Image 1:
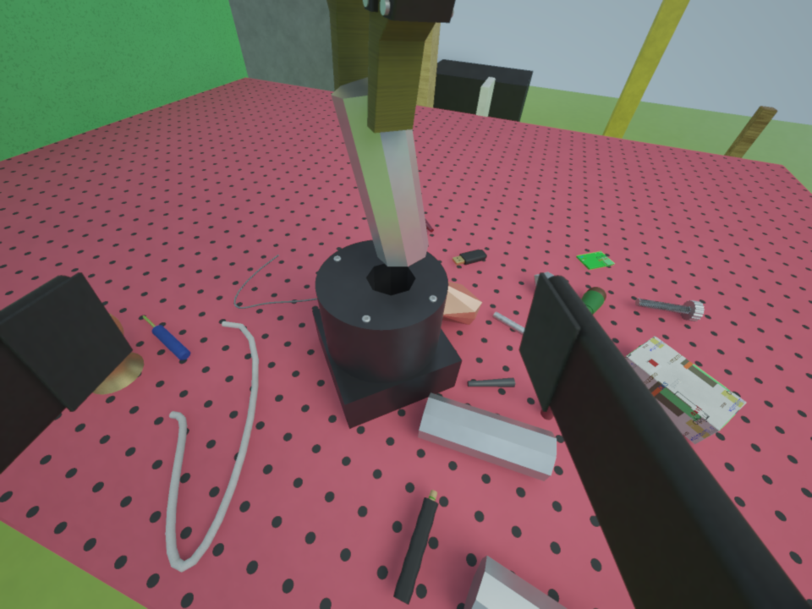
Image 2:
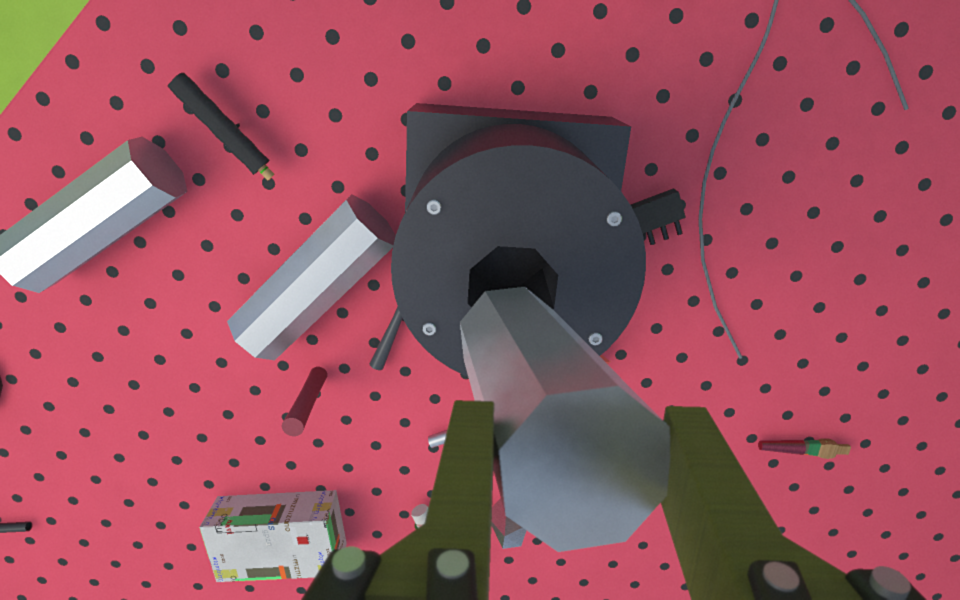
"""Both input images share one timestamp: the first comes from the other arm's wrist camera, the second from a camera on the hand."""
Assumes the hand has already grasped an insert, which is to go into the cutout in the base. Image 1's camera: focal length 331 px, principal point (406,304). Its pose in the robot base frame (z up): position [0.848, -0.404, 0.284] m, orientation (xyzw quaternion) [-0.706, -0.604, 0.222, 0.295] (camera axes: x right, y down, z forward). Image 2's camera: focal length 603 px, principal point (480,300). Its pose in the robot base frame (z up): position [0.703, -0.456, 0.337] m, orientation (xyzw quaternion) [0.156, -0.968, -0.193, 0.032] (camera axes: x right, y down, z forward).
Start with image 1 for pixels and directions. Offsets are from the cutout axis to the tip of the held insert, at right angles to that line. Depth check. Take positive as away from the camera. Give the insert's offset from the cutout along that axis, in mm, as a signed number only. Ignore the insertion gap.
+1.7

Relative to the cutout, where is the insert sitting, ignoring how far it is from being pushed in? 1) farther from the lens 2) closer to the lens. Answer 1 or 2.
1

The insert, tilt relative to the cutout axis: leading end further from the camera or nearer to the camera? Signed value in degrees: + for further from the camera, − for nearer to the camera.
-1

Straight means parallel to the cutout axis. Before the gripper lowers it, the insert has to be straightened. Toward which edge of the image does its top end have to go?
Right

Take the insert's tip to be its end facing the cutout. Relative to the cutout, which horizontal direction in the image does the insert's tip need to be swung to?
Left

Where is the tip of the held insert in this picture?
(403,250)

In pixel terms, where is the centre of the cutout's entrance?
(391,277)

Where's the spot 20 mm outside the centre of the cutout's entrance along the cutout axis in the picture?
(391,257)

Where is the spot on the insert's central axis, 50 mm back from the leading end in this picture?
(388,184)

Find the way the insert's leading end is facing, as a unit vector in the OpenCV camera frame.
[0.16, 0.68, 0.71]

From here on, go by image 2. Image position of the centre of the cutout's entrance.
(512,289)

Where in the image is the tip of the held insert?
(509,335)

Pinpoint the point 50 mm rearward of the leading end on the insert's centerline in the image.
(536,382)

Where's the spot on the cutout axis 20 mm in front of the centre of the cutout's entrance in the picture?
(515,309)

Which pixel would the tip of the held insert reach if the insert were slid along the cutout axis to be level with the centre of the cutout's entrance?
(506,308)

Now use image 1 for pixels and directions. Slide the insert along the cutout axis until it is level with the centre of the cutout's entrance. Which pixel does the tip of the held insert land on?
(401,276)

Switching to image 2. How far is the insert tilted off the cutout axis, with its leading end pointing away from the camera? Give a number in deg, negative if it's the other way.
+9

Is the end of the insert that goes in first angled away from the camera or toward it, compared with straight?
away

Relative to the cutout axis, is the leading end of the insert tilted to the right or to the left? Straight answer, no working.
Left

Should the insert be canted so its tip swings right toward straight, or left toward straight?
Right
